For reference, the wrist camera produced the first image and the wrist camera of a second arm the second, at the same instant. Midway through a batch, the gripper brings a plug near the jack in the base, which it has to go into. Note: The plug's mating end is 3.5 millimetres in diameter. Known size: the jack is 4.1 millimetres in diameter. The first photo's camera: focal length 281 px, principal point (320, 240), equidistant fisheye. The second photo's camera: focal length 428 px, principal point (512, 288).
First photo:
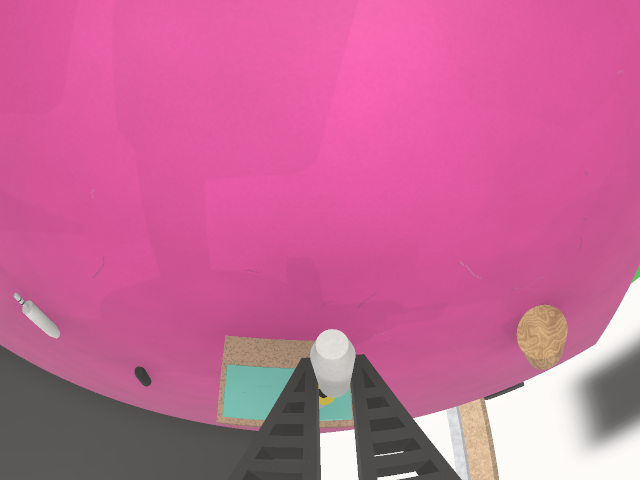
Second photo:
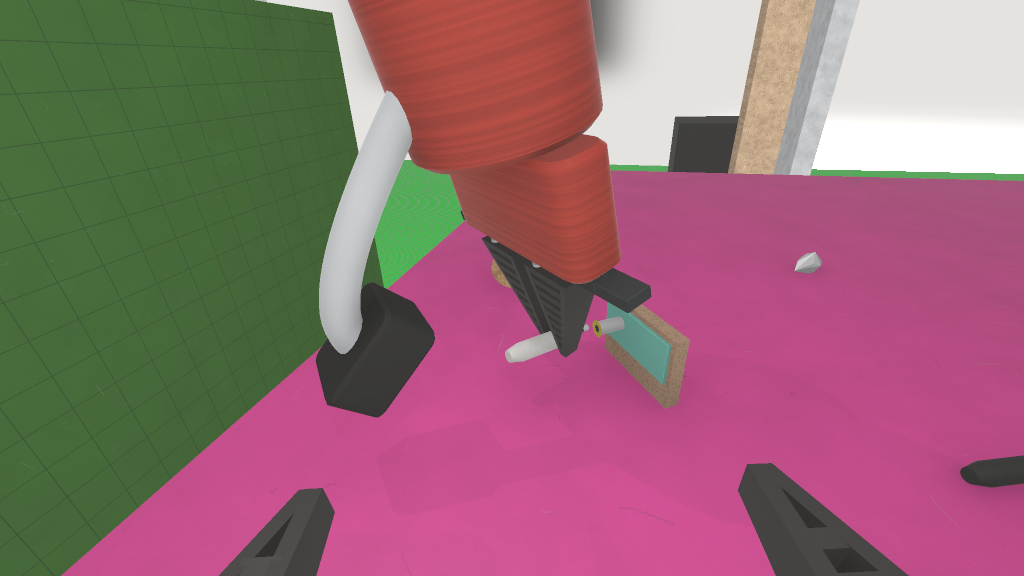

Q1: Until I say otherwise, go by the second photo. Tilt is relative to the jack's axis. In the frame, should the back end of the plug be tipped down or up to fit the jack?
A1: up

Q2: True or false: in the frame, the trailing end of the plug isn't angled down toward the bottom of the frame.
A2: False

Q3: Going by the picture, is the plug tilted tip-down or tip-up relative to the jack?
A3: tip-up

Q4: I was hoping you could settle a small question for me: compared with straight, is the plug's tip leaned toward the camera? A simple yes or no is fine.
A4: No

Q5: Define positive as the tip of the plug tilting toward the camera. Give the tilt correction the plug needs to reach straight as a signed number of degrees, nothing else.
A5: 11

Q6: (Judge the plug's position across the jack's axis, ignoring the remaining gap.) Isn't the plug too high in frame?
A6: Yes

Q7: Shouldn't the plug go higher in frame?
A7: No

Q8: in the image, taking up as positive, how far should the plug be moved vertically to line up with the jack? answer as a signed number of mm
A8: -2 mm

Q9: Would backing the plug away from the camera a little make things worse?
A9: Yes

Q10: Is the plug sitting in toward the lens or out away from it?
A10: out

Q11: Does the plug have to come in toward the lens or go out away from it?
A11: in
